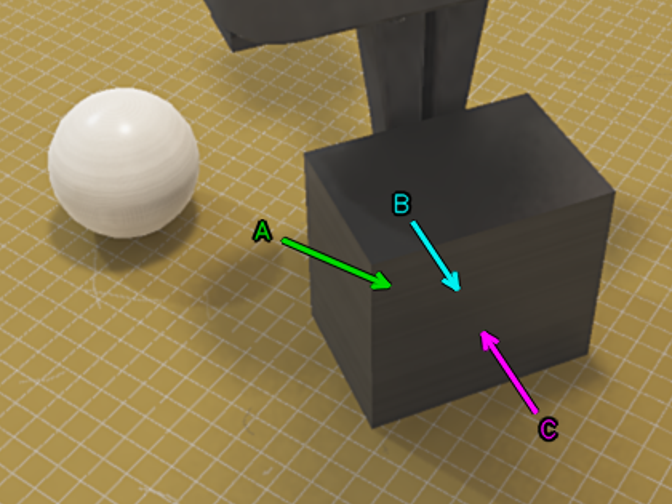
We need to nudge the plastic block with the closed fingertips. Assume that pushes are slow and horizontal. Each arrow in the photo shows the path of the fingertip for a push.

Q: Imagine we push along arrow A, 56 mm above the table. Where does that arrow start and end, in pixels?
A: From [284, 240] to [387, 285]

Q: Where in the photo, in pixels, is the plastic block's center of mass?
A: [451, 257]

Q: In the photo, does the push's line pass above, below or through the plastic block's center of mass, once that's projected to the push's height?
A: Below it

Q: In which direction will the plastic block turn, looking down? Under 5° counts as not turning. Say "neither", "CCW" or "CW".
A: CCW
